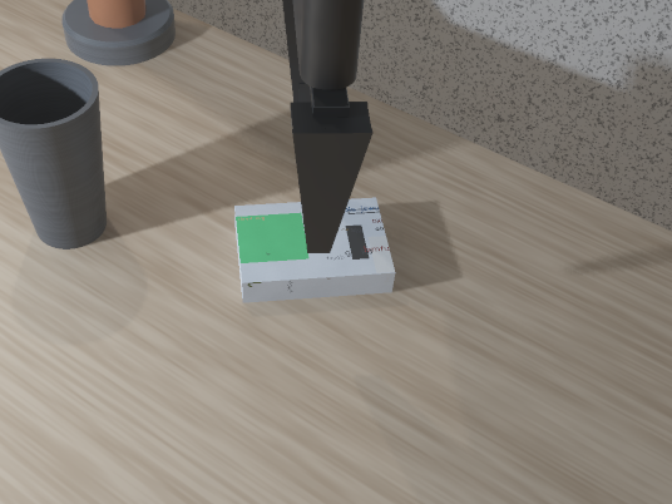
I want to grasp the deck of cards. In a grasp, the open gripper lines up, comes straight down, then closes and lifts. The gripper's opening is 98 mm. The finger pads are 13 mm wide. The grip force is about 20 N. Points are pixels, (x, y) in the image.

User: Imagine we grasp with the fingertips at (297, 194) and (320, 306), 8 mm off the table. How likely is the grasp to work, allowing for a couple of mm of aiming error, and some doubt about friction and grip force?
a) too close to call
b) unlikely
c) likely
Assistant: c
